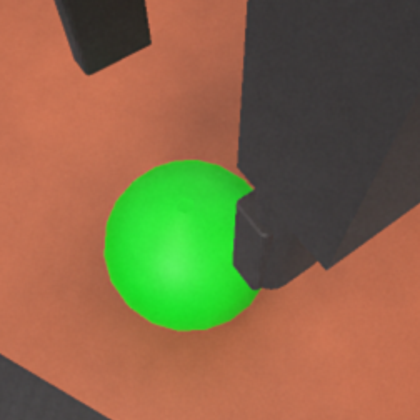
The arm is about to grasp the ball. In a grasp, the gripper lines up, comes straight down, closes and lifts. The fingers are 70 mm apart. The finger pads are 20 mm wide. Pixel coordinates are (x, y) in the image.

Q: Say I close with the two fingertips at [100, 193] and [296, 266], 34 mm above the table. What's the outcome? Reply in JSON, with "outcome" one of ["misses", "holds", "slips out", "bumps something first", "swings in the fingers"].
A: {"outcome": "holds"}
